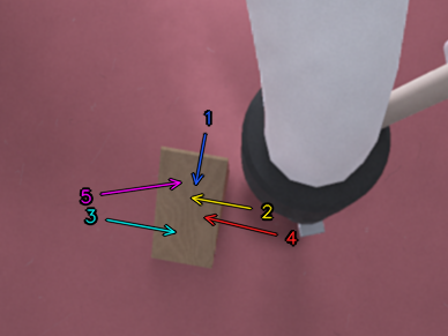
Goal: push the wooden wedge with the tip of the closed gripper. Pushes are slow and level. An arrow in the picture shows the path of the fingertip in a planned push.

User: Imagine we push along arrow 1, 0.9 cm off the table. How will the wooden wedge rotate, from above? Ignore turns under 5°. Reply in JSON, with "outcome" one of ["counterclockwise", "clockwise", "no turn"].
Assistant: {"outcome": "no turn"}
